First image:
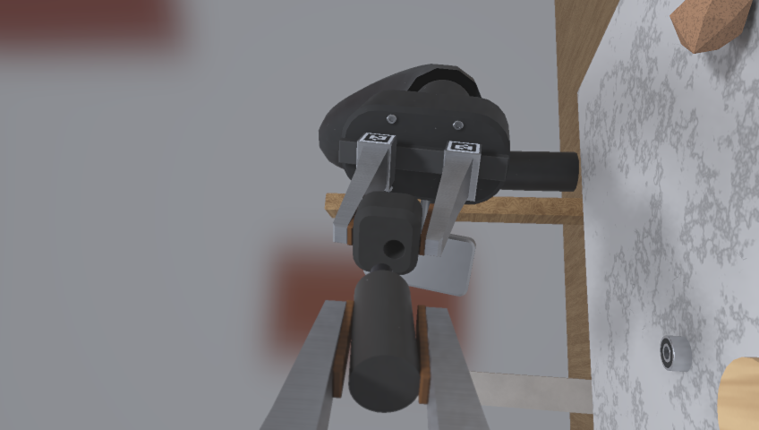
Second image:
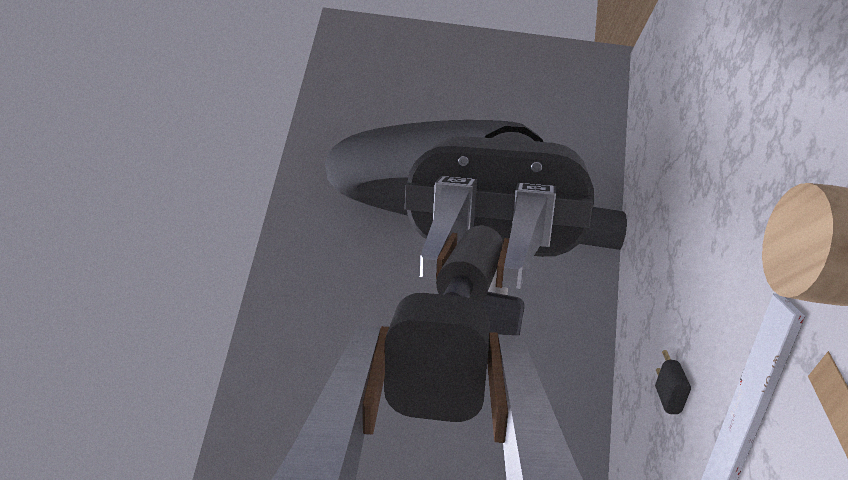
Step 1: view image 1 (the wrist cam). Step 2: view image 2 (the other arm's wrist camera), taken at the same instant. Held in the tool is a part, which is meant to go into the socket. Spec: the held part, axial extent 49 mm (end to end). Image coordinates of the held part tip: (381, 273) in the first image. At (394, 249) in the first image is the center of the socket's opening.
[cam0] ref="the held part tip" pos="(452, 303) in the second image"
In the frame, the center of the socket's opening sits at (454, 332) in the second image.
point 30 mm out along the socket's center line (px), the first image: (383, 298)
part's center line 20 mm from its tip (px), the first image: (382, 309)
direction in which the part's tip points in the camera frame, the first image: [-0.01, -0.39, 0.92]
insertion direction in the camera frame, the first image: [0.13, -0.41, 0.90]
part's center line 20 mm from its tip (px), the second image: (466, 276)
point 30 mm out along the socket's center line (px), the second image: (462, 281)
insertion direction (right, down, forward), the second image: [-0.13, 0.36, -0.92]
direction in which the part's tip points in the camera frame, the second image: [-0.26, 0.32, -0.91]
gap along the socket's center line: 19 mm
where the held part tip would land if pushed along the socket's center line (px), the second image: (446, 338)
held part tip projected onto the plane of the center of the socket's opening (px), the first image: (388, 243)

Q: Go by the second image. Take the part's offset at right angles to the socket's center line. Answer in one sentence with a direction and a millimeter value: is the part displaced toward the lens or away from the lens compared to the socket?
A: It is displaced 2 mm away from the lens.

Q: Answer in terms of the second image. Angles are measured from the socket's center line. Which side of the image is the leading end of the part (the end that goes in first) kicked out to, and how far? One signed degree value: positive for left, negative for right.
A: 8°

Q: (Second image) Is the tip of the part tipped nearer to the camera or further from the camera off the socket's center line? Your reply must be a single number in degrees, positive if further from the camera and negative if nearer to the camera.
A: -1
